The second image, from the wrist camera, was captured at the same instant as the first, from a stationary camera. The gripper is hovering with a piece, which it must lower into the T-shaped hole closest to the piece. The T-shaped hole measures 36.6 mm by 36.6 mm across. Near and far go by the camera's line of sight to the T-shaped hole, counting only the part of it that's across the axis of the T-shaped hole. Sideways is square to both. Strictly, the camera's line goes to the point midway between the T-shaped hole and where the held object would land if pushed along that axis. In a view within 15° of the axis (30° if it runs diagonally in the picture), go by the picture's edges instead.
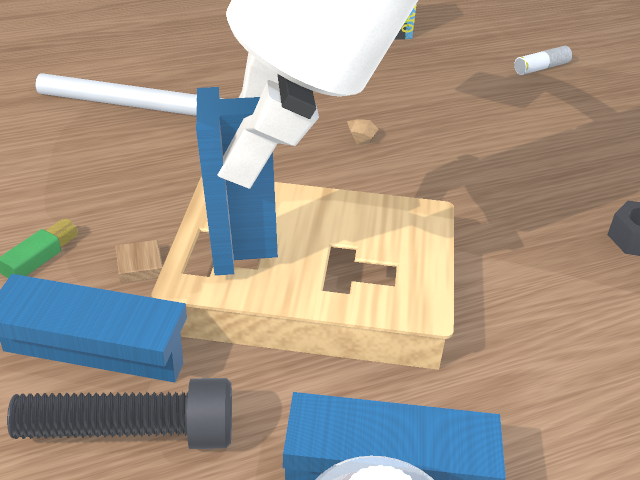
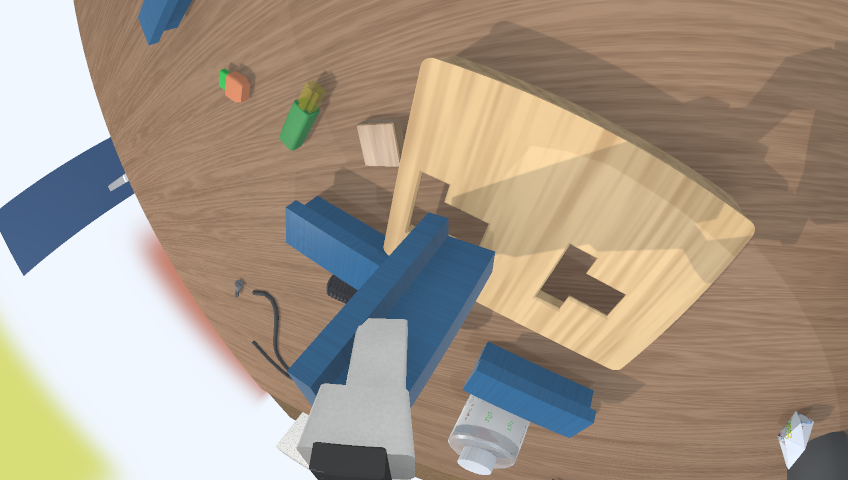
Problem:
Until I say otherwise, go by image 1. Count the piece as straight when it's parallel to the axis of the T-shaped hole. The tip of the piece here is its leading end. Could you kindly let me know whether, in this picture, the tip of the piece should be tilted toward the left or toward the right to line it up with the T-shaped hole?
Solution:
The tip should be tilted toward the left.
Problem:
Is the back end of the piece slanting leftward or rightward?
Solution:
It slants leftward.
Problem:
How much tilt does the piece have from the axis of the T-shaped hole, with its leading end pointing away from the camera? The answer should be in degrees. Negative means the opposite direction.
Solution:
4.1
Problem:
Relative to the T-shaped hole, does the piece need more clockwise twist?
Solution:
Yes.
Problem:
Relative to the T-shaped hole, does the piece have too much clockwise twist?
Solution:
No.
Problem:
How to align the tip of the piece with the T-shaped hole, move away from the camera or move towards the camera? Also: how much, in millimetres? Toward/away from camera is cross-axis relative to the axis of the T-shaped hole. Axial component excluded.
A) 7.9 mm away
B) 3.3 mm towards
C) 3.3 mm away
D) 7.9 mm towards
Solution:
A
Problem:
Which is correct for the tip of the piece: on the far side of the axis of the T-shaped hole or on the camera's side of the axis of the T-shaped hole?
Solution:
camera's side
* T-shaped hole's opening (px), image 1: (225, 253)
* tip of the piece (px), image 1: (245, 250)
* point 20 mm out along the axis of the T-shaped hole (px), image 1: (224, 224)
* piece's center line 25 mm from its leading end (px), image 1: (242, 215)
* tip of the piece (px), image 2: (460, 250)
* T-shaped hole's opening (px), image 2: (447, 221)
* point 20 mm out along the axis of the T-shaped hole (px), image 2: (428, 244)
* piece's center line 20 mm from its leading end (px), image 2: (440, 279)
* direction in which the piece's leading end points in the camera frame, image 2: [0.49, -0.58, 0.65]
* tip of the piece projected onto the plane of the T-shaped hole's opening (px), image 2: (467, 240)
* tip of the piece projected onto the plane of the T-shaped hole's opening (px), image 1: (246, 263)
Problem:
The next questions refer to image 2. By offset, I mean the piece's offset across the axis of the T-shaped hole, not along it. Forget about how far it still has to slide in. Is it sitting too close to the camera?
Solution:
No
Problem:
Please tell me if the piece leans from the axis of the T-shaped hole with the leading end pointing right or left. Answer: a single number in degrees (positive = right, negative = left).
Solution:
0.9
